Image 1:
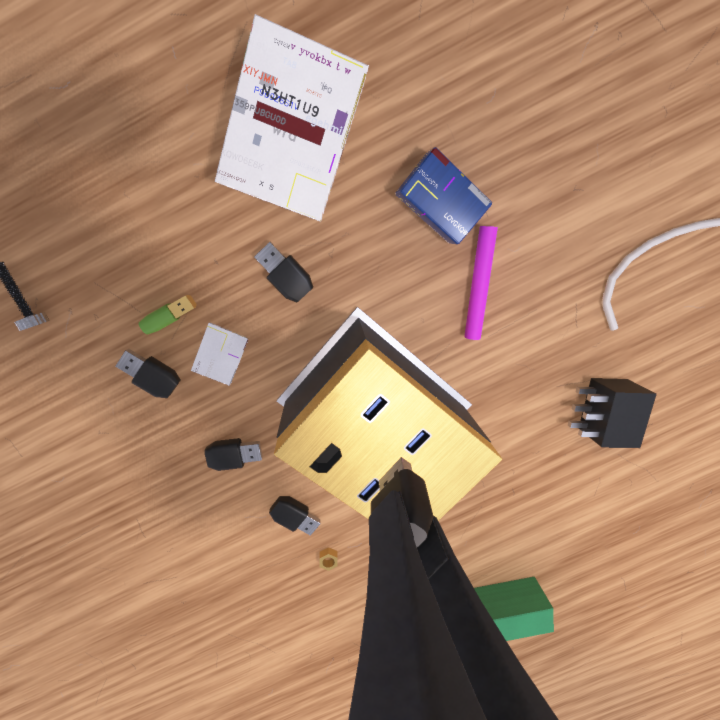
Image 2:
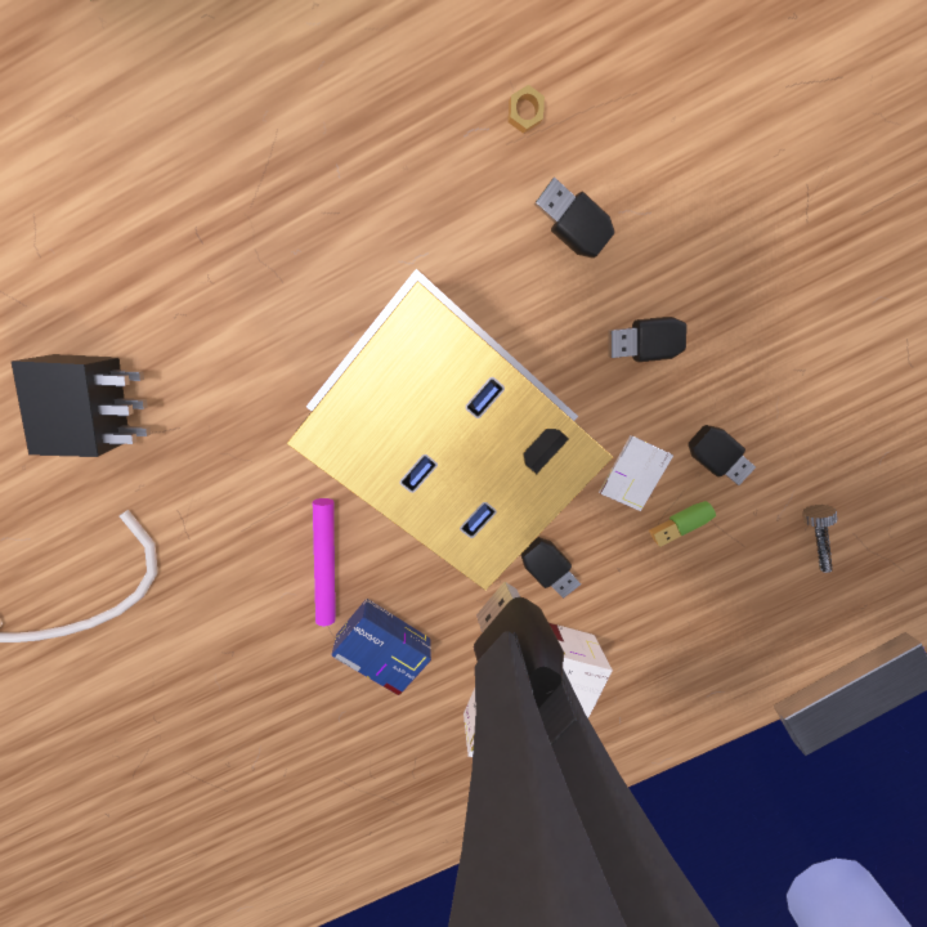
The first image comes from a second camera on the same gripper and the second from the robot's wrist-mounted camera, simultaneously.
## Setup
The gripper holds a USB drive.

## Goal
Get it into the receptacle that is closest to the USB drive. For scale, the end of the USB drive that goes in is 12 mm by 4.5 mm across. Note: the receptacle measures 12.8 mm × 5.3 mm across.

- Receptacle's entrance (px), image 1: (375, 408)
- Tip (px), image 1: (394, 472)
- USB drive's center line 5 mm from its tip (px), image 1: (395, 480)
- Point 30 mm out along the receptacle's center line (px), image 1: (383, 440)
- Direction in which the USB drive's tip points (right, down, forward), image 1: [0.01, -0.30, 0.96]
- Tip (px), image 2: (496, 601)
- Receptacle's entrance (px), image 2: (478, 520)
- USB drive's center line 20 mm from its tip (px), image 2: (516, 650)
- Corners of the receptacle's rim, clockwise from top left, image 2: (484, 502), (495, 511), (471, 537), (460, 528)
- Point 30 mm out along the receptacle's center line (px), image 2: (488, 560)
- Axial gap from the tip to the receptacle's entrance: 52.3 mm
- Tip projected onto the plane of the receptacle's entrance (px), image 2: (475, 521)
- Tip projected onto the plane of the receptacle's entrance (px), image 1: (377, 407)
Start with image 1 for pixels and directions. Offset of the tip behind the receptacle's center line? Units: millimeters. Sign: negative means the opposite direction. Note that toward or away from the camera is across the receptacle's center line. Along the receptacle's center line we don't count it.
-0.1
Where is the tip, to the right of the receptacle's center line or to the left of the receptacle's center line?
Right
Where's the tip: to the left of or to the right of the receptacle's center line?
Right
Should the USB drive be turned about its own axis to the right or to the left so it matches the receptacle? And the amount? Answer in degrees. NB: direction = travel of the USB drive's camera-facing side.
Right, 3°
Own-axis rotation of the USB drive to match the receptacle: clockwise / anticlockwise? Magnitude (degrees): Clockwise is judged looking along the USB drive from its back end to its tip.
Clockwise, 3°
